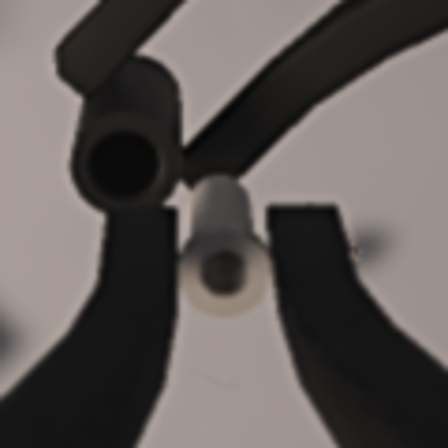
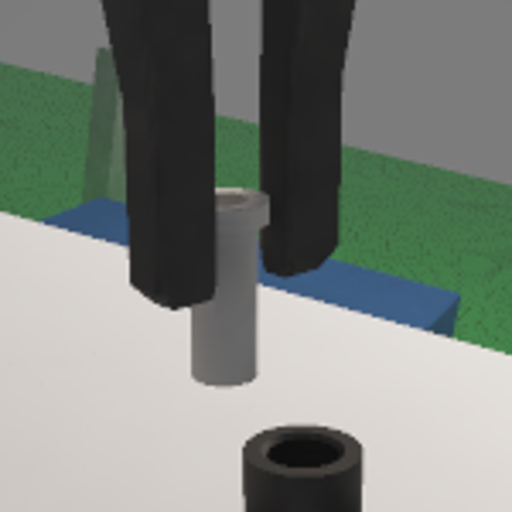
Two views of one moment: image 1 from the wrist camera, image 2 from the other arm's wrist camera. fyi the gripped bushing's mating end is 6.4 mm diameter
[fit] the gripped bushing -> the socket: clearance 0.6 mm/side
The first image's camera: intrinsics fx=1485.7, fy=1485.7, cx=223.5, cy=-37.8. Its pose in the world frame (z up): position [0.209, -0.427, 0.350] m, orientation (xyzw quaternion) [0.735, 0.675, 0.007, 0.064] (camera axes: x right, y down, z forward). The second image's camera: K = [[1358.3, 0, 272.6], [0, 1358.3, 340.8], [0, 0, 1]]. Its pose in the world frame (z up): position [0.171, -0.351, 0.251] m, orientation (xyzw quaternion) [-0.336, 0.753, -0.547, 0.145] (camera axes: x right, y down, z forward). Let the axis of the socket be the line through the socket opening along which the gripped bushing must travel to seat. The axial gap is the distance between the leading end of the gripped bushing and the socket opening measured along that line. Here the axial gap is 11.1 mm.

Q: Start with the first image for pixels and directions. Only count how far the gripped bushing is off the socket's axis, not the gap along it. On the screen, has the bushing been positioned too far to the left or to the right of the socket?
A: It has been positioned too far to the right.
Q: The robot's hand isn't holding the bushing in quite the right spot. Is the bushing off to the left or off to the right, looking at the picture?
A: It's off to the right.
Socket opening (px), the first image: (125, 165)
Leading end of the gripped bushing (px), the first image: (220, 204)
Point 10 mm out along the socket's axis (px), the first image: (122, 198)
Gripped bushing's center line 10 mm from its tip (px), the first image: (222, 243)
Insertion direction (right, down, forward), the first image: [-0.03, -0.21, 0.98]
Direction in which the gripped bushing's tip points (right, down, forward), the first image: [-0.03, -0.21, 0.98]
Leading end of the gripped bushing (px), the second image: (225, 374)
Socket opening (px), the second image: (303, 449)
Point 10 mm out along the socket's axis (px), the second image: (303, 359)
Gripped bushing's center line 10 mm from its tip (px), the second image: (223, 274)
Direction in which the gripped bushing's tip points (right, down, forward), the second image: [0.00, 0.93, 0.36]
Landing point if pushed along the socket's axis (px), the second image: (226, 478)
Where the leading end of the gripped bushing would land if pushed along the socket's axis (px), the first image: (217, 167)
